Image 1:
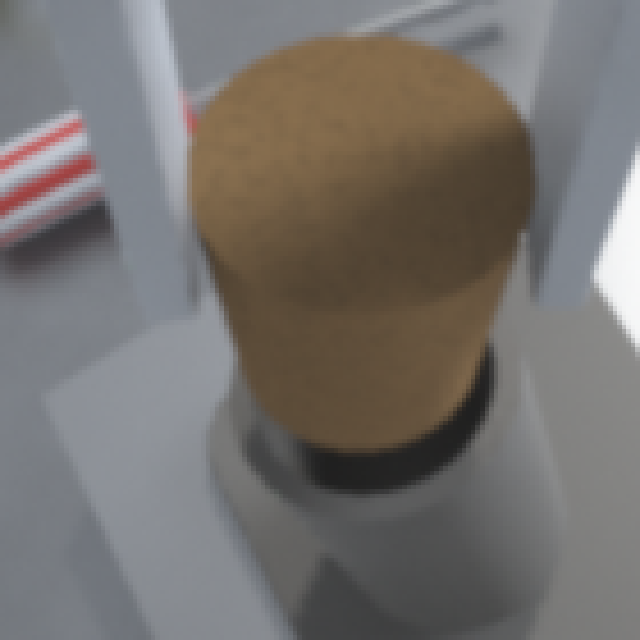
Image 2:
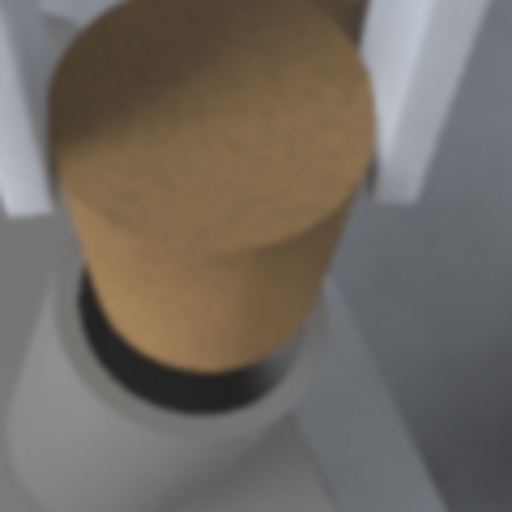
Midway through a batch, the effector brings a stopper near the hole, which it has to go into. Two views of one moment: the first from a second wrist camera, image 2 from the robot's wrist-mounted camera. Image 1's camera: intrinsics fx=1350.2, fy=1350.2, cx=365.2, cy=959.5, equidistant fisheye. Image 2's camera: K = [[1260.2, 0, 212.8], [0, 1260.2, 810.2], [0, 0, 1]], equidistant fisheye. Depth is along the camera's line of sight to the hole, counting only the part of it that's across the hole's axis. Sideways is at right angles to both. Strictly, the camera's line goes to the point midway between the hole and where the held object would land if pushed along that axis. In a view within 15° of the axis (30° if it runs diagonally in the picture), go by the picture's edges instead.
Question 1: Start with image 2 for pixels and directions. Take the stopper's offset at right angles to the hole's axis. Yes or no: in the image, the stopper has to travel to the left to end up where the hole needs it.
No
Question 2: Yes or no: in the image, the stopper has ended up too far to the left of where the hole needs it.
Yes
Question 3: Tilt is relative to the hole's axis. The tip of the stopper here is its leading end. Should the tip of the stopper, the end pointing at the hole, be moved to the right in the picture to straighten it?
No
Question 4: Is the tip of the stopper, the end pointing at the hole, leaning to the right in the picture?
Yes
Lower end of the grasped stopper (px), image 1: [358, 342]
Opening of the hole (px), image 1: [372, 380]
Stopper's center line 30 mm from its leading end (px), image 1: [361, 178]
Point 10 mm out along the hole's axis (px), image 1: [349, 340]
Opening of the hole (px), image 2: [193, 306]
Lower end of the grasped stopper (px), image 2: [208, 266]
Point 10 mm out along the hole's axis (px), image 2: [217, 271]
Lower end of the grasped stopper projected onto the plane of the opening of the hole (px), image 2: [185, 302]
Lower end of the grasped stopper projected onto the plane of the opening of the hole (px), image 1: [381, 383]
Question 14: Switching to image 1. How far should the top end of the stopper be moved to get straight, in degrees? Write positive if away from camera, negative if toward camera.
+6°
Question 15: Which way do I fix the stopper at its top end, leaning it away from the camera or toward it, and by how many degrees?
Away from the camera, 6°
